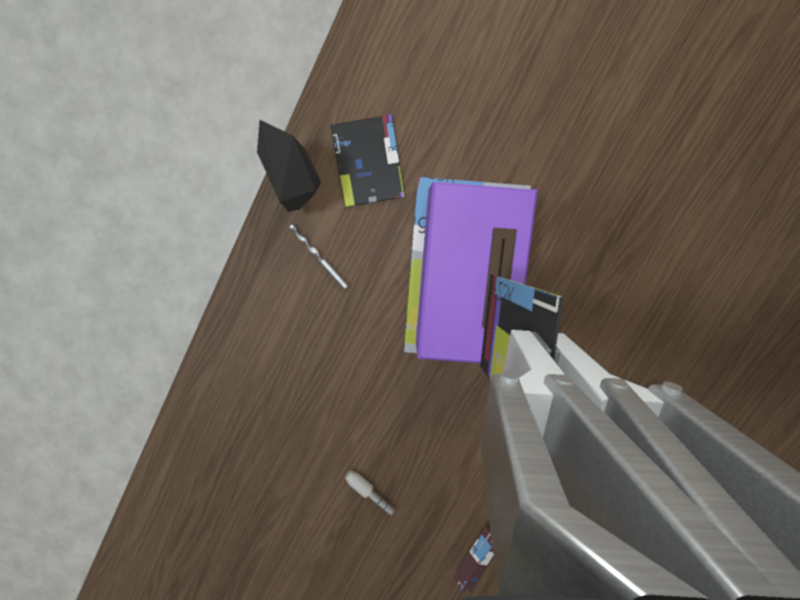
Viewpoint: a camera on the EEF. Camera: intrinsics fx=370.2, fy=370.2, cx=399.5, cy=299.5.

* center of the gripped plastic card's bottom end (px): (485, 321)
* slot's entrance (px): (499, 279)
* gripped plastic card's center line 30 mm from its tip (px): (501, 334)
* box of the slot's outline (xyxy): [493, 240, 504, 316]
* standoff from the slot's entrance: 43.7 mm
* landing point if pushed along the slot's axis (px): (470, 306)
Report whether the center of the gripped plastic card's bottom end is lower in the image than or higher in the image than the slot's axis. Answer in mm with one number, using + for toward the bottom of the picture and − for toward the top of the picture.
19.0
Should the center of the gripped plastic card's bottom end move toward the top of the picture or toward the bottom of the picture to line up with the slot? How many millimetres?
up, 19.0 mm
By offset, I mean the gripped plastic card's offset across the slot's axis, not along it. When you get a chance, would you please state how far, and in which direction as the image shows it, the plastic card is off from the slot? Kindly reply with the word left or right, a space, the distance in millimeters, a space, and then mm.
left 18.8 mm
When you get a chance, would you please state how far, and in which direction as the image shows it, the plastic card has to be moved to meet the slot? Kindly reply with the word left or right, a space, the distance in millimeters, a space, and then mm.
right 18.8 mm
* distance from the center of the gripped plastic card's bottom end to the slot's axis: 26.7 mm
